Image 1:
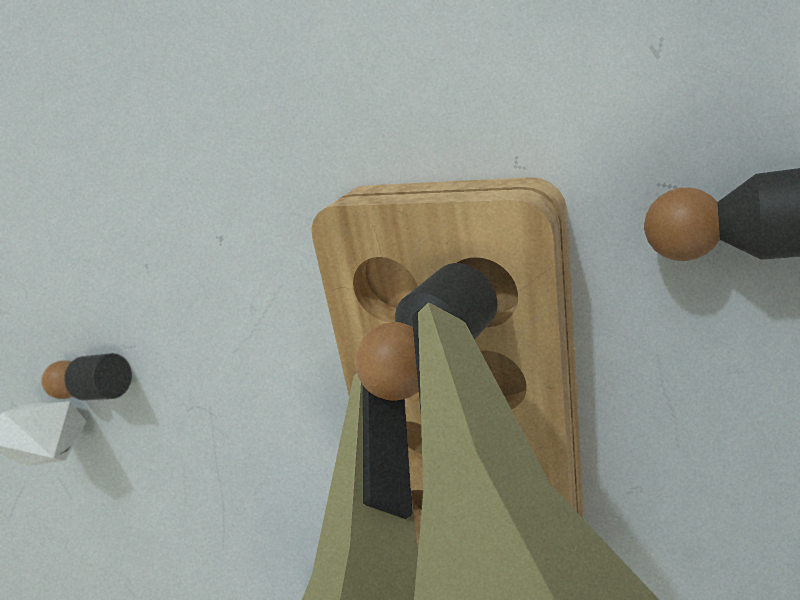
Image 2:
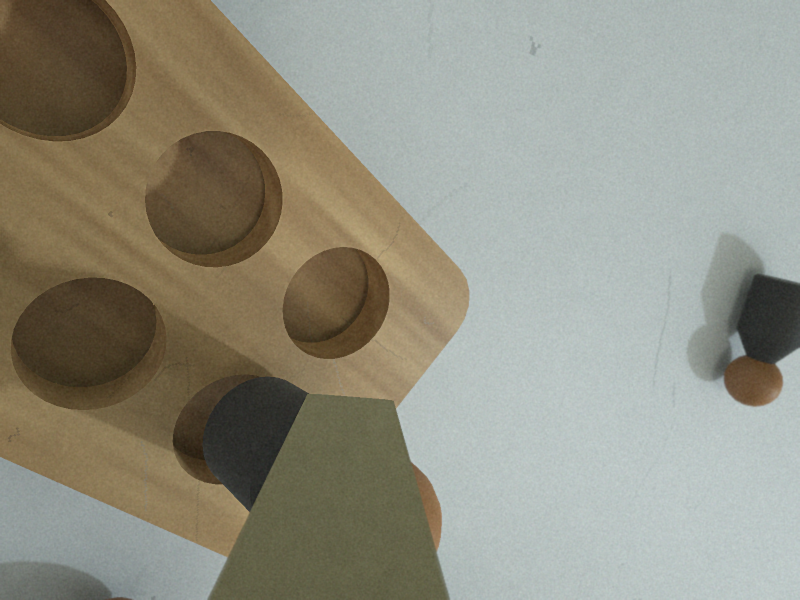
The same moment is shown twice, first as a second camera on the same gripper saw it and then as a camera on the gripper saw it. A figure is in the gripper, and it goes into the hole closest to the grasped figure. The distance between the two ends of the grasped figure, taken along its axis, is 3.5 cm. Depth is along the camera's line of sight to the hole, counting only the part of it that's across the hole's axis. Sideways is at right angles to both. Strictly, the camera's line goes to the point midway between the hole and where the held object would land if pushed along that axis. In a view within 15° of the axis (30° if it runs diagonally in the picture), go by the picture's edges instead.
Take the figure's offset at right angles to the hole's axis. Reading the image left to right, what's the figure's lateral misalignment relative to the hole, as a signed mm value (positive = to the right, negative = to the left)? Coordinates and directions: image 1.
-2.4 mm

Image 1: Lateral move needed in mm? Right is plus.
2.4 mm

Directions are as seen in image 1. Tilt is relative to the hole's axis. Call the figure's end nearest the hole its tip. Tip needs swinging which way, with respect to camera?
Away from the camera.

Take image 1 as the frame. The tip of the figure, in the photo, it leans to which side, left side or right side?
right
